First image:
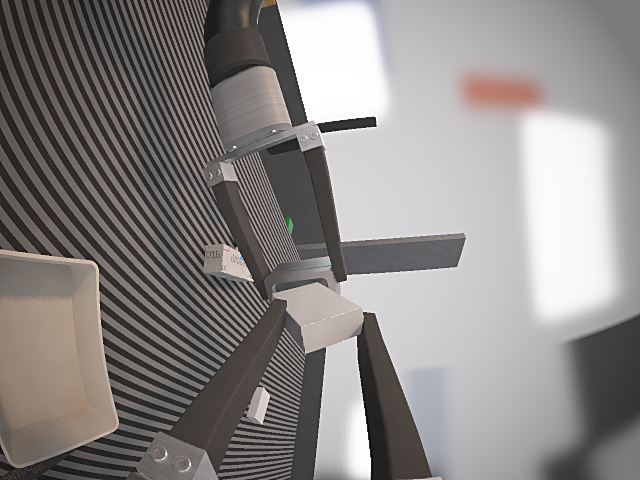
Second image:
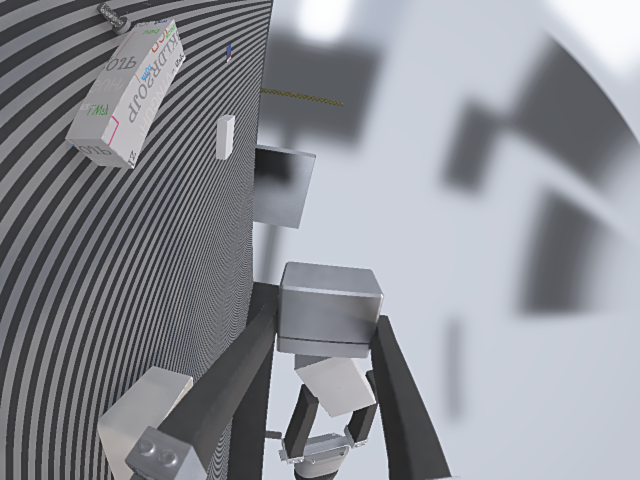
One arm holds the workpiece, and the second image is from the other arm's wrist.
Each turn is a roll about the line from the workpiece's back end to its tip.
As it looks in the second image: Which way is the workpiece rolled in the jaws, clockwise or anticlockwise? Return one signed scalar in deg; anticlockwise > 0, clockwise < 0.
-17
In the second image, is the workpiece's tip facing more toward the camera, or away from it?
Toward
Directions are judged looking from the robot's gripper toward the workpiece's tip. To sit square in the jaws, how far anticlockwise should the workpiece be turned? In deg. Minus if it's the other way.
-17
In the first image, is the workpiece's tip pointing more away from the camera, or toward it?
Away
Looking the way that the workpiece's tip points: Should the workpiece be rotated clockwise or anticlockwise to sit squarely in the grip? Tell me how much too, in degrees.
Clockwise, 17°
